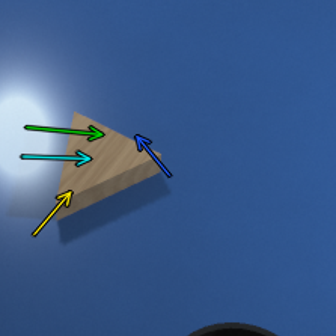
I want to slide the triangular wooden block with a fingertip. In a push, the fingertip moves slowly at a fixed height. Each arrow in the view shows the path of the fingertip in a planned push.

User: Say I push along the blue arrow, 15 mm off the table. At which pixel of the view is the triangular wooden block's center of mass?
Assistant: [97, 164]

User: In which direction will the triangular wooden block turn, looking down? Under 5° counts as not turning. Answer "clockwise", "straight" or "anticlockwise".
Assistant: anticlockwise
